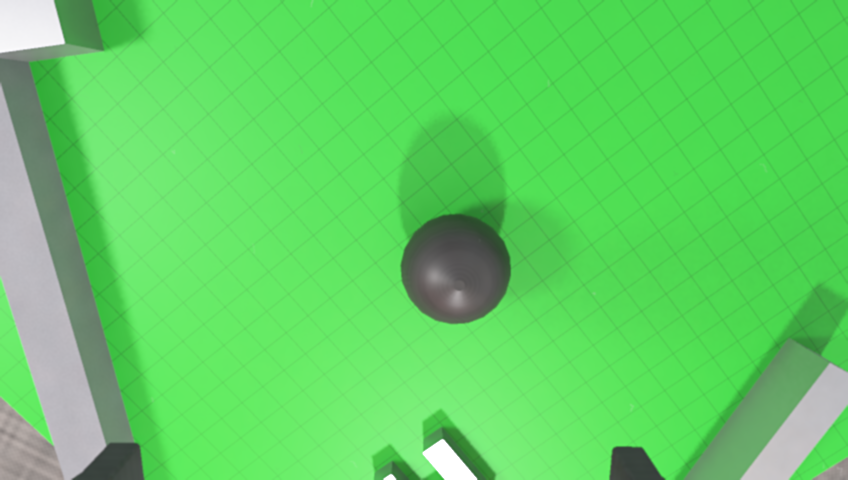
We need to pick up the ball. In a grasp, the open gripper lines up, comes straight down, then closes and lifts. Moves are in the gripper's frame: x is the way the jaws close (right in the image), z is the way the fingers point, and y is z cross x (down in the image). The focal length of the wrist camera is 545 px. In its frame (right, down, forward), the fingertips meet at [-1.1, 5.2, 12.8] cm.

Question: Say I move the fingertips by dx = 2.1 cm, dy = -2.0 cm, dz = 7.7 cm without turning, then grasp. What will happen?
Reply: It slips out of the fingers as they lift.

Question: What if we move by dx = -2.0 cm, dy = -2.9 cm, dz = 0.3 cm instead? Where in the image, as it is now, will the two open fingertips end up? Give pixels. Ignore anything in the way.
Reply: [46, 338] and [527, 342]

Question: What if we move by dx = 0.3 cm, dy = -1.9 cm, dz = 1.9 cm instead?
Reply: [183, 352] and [602, 356]
